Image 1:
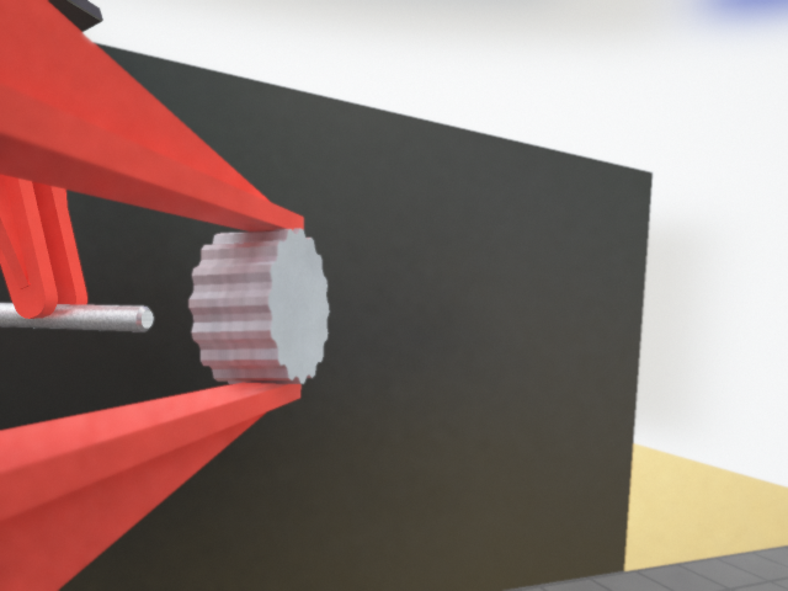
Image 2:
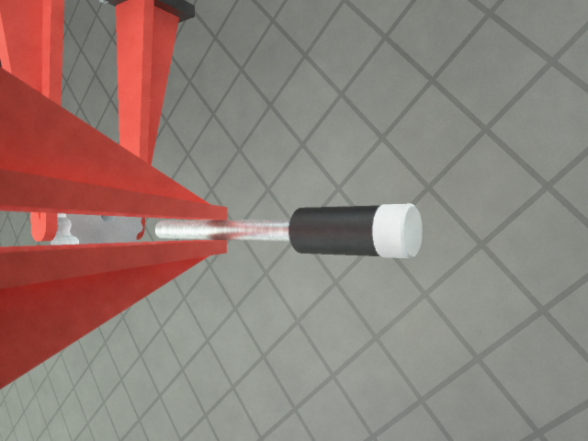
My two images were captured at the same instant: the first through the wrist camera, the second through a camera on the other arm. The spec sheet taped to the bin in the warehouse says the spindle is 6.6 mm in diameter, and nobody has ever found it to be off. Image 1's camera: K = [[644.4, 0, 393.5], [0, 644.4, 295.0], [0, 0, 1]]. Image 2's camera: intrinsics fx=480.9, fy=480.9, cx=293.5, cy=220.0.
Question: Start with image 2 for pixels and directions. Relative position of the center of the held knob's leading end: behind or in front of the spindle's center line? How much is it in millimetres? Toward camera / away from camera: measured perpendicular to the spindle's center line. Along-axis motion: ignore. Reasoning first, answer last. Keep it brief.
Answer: Image 2: leading end at (108, 213), spindle at (160, 229)
Image 1: leading end at (230, 308), spindle at (147, 319)
Let g be the gap along the axis, d the offset away from image 2's camera, and s the offset downward in image 2
s ≈ -6.2 mm
In image 2 it looks 19.9 mm out along the axis: 0.63 g - 0.77 d - 0.02 s = 19.9
In image 1 it looks -3.2 mm across the axis (down is positive): 1.0 d = -3.2
Solving: g = 27.5 mm, d = -3.2 mm
Answer: 3.2 mm in front
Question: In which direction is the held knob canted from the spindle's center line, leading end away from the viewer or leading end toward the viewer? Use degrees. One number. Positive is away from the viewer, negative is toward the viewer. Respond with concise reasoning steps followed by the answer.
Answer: Leading end at (108, 213)
10 mm back along its center line: (92, 214)
If it were straight, that would be at (93, 214)
The difference has a component of 1.3 px toward the viewer
At about 2.28 px/mm, that's 1.3 / 2.28 = 0.6 mm
Its back end leans asin(0.6 / 10) = 3° that way, so its leading end points away from the viewer
Answer: +3
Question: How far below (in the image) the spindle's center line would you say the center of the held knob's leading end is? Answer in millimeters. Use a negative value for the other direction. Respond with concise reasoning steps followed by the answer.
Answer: Leading end at (108, 213), spindle at (160, 229)
Gap along the axis ≈ 27.3 mm
Pushed straight on, it lands at (153, 212)
Its miss has a component of 17.2 px toward the top of the picture
Scale that way ≈ 2.77 px/mm
Offset = 17.2 / 2.77 = 6.2 mm
Answer: -6.2
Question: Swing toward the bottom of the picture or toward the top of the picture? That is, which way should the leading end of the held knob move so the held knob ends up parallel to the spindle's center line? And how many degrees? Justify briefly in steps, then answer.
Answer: Leading end at (108, 213)
10 mm back along its center line: (92, 214)
If it were straight, that would be at (93, 214)
The difference has a component of 0.5 px toward the bottom of the picture
At about 2.48 px/mm, that's 0.5 / 2.48 = 0.2 mm
Its back end leans asin(0.2 / 10) = 1° that way, so its leading end points toward the top of the picture
Answer: 1° down
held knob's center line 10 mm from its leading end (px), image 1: (270, 306)
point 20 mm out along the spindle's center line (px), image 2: (127, 229)
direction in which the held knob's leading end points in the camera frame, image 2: [0.85, -0.03, -0.53]
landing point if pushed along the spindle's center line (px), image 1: (131, 305)
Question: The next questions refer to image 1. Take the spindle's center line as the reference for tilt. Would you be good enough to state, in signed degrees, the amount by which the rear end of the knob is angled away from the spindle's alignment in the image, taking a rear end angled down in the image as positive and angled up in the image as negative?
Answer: -3°
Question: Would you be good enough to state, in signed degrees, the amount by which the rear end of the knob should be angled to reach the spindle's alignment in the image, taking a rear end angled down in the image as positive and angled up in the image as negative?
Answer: +3°
